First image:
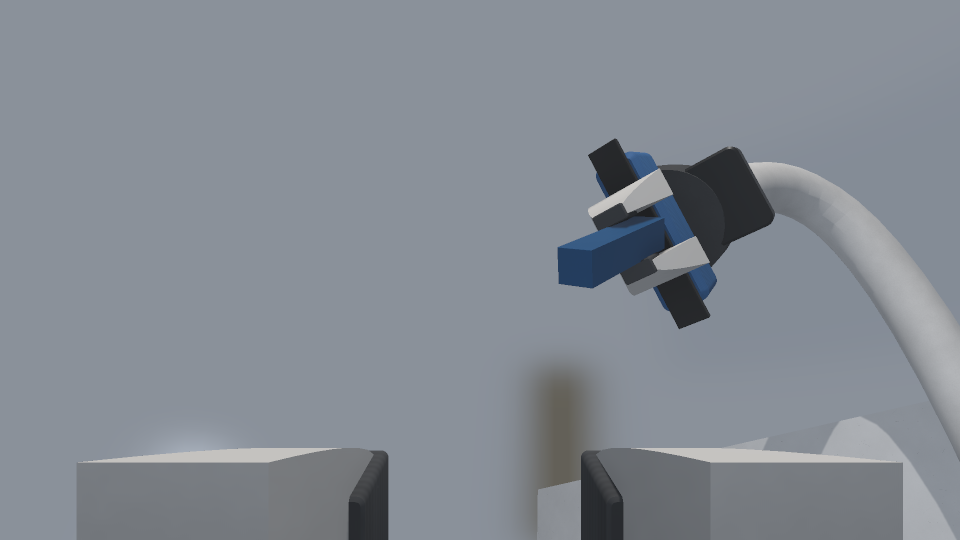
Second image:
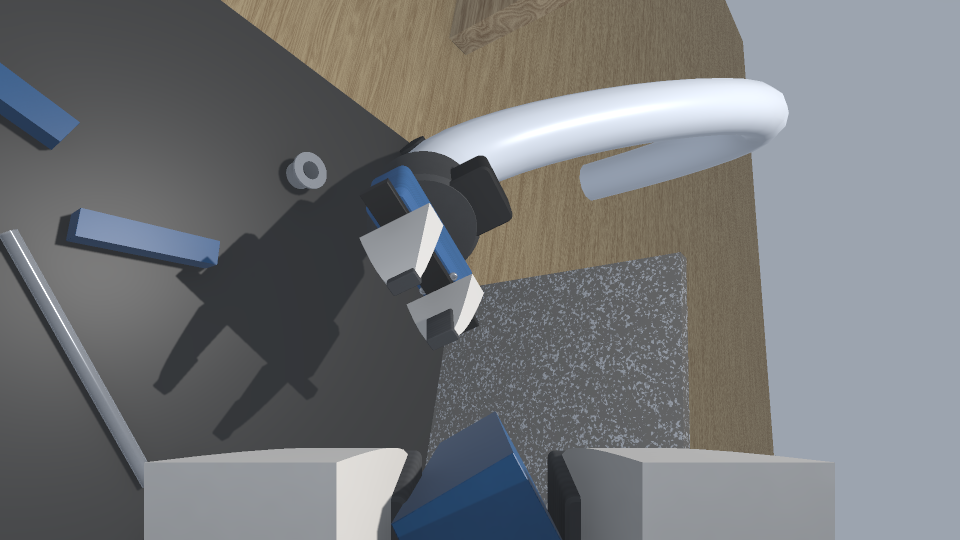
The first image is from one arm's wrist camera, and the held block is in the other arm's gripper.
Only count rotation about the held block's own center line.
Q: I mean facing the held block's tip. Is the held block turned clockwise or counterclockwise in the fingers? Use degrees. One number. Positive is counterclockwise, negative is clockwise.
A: -29.1
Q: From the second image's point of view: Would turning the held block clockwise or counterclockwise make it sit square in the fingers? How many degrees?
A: 29.1 degrees clockwise
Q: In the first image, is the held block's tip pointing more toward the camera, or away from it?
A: Toward
